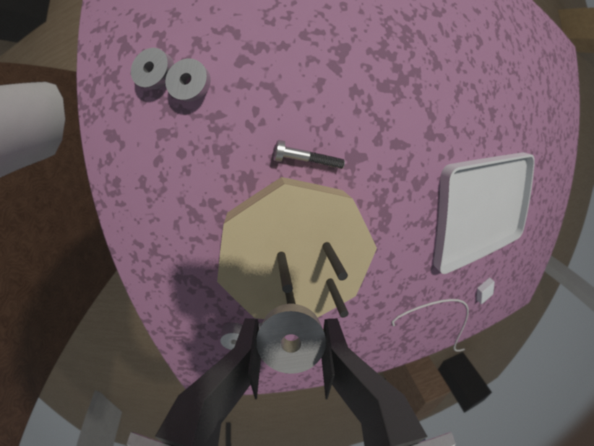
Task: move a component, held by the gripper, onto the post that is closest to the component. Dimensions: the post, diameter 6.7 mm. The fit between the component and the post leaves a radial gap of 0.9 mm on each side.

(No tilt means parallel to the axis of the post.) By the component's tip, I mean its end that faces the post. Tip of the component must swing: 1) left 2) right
1
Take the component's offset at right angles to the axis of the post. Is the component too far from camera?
No
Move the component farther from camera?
Yes
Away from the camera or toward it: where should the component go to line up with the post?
Away from it
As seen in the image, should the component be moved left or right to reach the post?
Right
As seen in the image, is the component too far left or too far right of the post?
Too far left
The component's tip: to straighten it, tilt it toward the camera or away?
Toward, by 32°.
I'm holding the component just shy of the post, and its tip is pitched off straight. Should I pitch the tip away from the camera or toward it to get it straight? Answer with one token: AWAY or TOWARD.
TOWARD
